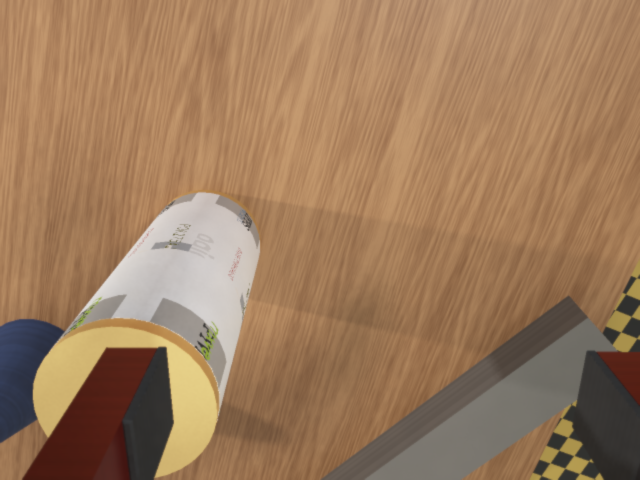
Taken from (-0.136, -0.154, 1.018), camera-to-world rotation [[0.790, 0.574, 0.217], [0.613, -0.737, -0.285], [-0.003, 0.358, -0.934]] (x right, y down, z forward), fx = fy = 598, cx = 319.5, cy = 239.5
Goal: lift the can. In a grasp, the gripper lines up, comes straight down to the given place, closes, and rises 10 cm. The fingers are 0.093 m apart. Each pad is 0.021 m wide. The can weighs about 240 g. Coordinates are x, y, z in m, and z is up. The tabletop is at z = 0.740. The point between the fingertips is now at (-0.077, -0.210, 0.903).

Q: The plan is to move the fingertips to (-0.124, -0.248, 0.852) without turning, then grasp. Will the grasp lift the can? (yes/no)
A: no

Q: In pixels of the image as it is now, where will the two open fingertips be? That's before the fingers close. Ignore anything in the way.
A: (13, 293) and (314, 295)
